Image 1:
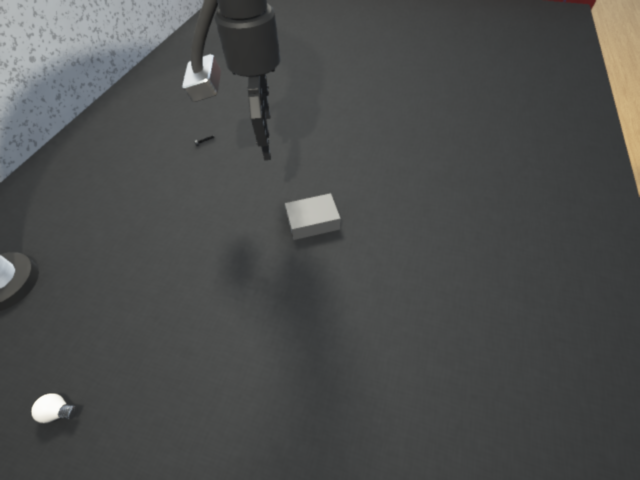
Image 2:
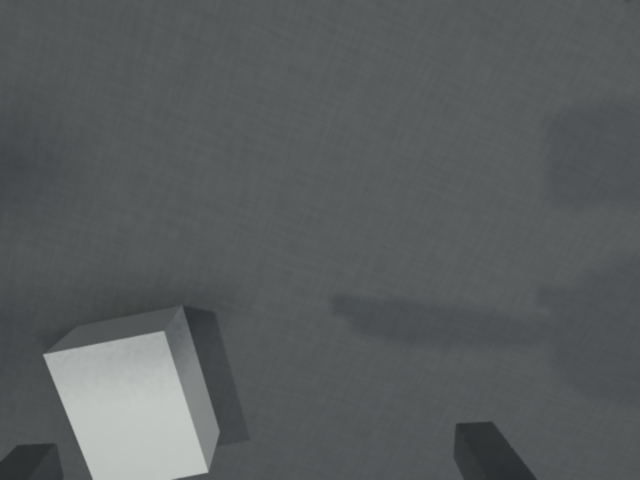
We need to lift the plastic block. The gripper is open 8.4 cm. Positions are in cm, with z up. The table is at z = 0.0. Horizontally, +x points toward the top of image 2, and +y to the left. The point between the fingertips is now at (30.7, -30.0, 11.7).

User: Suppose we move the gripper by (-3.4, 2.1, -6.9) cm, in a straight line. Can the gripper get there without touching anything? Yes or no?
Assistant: Yes

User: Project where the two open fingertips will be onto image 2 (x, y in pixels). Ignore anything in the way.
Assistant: (120, 400) and (334, 391)

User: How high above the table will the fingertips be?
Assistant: 4.8 cm

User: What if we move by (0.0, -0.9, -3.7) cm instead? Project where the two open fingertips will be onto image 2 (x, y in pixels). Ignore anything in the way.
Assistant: (162, 365) and (439, 353)

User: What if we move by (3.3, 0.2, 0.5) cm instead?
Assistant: (6, 330) and (469, 312)

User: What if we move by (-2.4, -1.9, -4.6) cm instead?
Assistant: (207, 416) and (455, 404)

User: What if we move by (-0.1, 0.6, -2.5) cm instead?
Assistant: (89, 394) and (399, 379)

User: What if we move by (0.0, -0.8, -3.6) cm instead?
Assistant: (156, 368) and (437, 356)

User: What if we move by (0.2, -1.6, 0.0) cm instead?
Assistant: (138, 449) and (529, 429)

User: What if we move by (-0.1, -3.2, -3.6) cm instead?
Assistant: (240, 369) and (516, 357)
